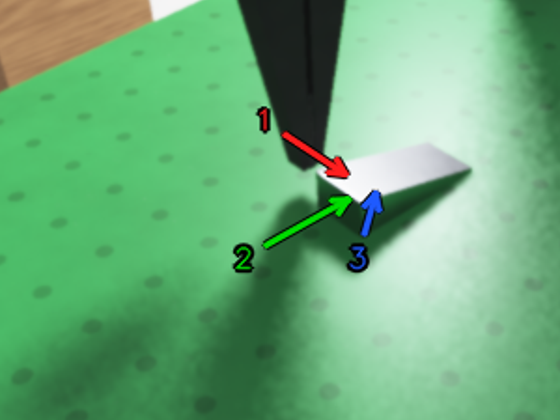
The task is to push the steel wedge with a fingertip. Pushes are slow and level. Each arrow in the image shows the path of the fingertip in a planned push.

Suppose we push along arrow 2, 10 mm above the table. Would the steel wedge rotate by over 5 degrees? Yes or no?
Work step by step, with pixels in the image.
The push goes from (266, 245) to (348, 199).
In the image, it goes mostly right.
The center of mass is at (382, 184).
The push's line passes through the center of mass.
Pushing right, through the center of mass, slides it with almost no turn.
Answer: No
